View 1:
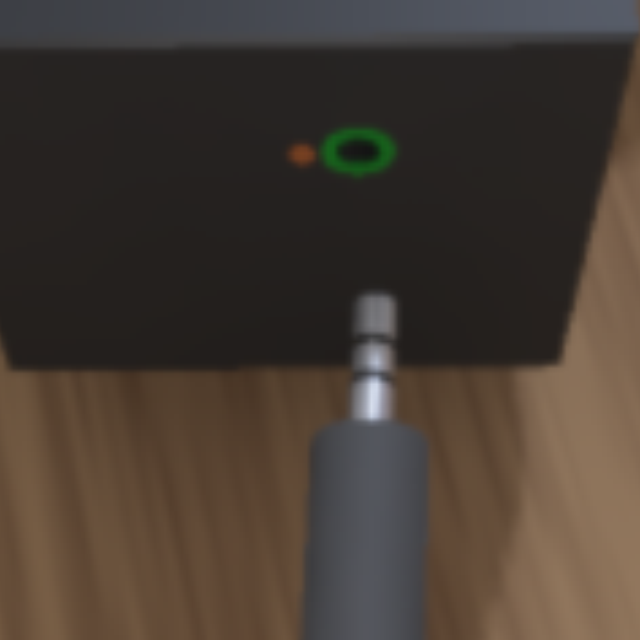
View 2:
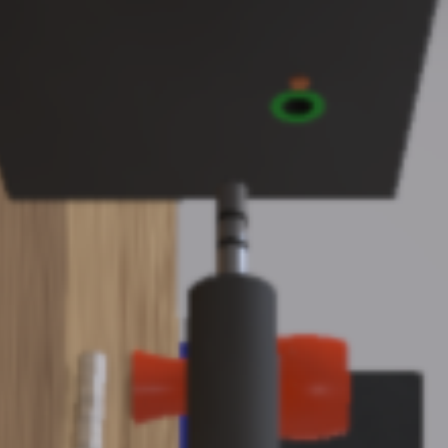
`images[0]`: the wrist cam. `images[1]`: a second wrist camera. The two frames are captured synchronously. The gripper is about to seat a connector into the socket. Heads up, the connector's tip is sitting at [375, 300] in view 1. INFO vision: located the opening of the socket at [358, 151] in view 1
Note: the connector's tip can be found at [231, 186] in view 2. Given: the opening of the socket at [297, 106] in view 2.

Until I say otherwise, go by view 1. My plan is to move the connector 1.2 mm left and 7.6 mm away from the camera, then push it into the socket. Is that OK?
No. That move goes the wrong way. Swing the connector's tail end 3° right, pivoting on its tip. Shift the connector 1.2 mm left and 7.6 mm toward the camera. Then push it straight in.
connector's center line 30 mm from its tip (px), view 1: [362, 627]
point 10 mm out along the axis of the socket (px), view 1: [360, 252]
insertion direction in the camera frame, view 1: [-0.01, -0.92, 0.38]
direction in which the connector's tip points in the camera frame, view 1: [0.04, -0.92, 0.38]
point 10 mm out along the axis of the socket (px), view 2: [299, 182]
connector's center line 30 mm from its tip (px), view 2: [232, 432]
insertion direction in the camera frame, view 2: [0.00, -0.93, 0.37]
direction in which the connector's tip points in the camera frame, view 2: [-0.01, -0.91, 0.42]
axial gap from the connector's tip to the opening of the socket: 9.7 mm
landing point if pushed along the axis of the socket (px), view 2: [231, 113]
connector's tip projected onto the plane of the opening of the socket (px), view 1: [373, 205]

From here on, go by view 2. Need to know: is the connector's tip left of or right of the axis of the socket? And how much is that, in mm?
left, 7.6 mm

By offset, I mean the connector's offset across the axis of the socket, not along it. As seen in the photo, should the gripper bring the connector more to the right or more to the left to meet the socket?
It should bring it more to the right.
